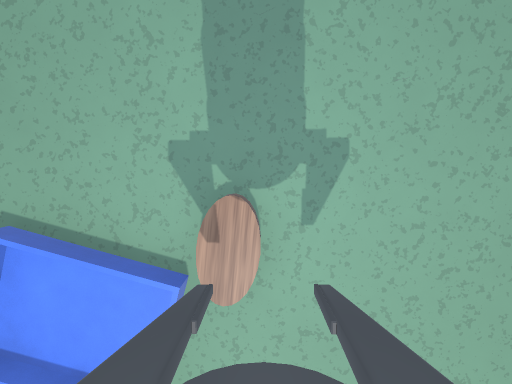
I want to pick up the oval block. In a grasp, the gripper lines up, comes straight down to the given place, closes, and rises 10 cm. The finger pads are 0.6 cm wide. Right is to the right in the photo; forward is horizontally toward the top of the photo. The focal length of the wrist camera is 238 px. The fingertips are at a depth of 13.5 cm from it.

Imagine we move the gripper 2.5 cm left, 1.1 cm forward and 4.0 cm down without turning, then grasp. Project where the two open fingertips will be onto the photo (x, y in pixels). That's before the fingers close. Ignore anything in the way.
[189, 248] and [267, 247]

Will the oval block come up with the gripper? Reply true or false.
true
